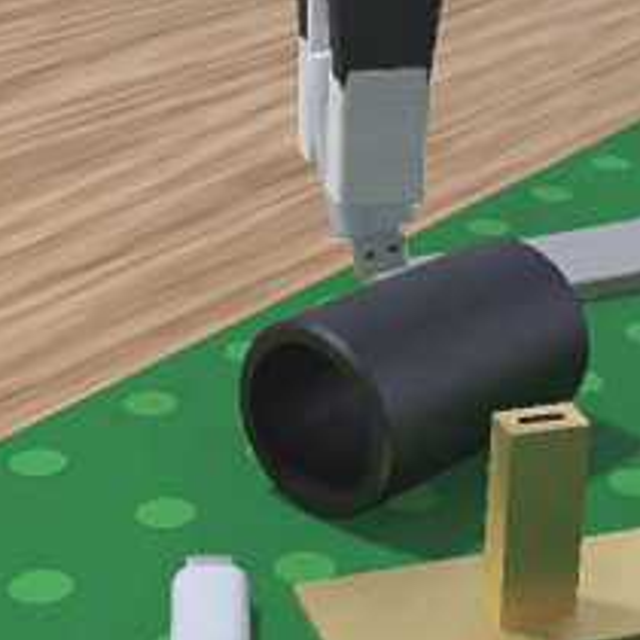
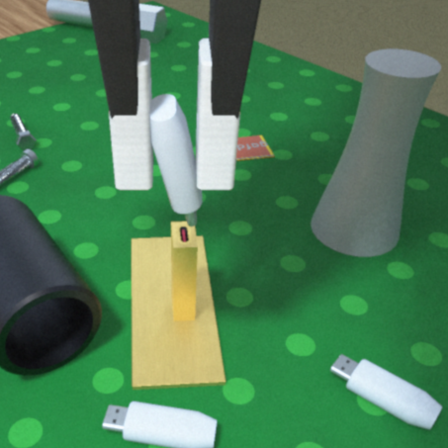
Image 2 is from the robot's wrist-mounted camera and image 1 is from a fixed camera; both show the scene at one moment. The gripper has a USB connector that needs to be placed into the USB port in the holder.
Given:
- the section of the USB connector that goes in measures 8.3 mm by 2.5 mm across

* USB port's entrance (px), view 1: [541, 418]
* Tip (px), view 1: [384, 271]
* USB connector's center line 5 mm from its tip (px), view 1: [377, 240]
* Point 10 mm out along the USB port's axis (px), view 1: [545, 361]
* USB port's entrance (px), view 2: [184, 234]
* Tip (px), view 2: [191, 215]
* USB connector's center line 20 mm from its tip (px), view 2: [176, 157]
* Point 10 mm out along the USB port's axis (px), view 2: [184, 209]
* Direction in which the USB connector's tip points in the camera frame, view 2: [0.20, 0.56, 0.80]
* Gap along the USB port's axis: 28.2 mm
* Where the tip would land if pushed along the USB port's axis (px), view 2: [189, 292]
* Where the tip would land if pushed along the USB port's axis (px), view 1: [378, 439]
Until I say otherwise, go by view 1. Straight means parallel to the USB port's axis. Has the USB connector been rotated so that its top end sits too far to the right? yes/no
no
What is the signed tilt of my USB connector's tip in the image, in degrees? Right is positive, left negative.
14°
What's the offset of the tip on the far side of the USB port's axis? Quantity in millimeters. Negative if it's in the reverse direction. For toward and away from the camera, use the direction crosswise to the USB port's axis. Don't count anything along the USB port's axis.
-9.9
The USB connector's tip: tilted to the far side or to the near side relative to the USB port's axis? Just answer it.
Near side
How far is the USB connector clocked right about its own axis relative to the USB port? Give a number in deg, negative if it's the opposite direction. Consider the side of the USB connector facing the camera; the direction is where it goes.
-4
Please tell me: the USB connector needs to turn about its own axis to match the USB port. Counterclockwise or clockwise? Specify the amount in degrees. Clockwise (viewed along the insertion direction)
4° counterclockwise
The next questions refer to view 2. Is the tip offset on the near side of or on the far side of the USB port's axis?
Near side
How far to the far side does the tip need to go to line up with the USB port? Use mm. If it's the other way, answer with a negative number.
27.3
